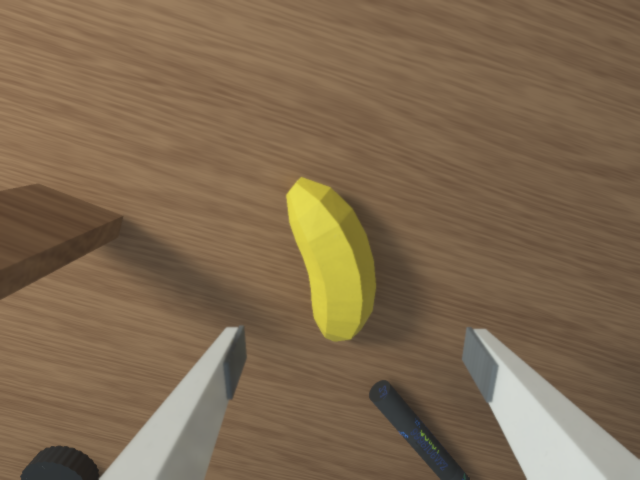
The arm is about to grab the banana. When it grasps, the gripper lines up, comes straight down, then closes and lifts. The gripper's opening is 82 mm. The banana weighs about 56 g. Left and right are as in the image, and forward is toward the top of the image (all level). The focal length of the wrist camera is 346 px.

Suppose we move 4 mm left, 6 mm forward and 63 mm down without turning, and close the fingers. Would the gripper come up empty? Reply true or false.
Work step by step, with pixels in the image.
Open fingertips: [264, 263] and [415, 264]
Their height above the table: 12 mm
Way in: clear.
The fingers overlap it by 19 mm from their tips.
Width at the pads: 38 mm
Once gripped, the pads press on it about 5° from head-on.
Weight: about 56 g
Center of mass: [335, 267], 2 mm horizontally from the middle of where it's gripped
The pads can hold that.
Answer: false
